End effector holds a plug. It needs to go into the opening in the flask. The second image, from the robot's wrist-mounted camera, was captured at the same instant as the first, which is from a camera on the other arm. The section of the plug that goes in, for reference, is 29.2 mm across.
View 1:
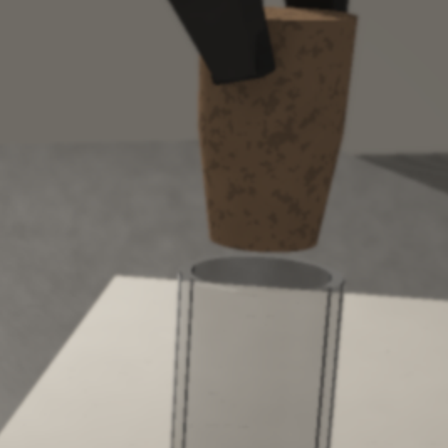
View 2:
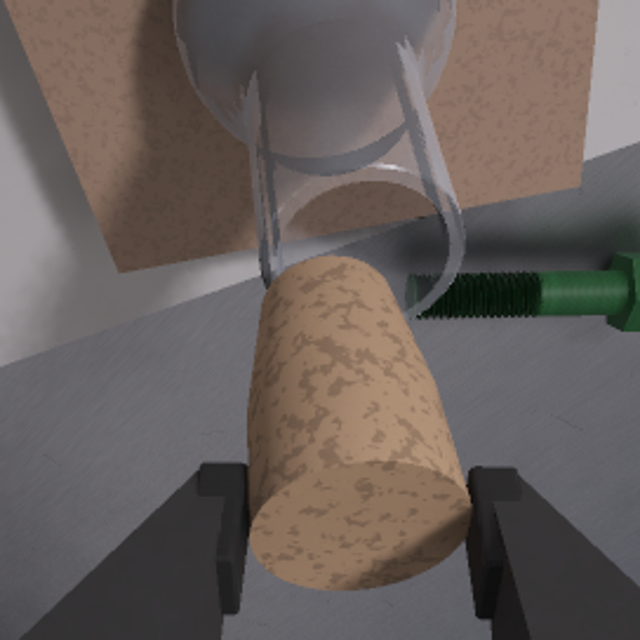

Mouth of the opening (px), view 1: (261, 273)
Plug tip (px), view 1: (263, 239)
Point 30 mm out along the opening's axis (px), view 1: (270, 132)
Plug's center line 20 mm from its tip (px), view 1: (269, 143)
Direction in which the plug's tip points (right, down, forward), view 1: [-0.03, 0.94, 0.33]
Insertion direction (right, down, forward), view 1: [-0.03, 0.94, 0.33]
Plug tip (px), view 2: (327, 310)
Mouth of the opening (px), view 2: (363, 258)
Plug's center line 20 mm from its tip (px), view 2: (340, 397)
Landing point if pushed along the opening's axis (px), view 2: (321, 274)
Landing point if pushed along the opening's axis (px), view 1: (260, 282)
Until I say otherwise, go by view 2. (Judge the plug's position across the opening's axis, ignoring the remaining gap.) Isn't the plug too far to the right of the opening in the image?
No
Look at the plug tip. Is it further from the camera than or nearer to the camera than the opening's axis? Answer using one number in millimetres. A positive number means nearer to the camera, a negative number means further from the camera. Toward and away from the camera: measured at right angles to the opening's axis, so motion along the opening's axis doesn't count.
-1.7
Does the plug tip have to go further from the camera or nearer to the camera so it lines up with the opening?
Nearer
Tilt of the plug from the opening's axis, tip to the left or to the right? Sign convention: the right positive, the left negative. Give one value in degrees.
0
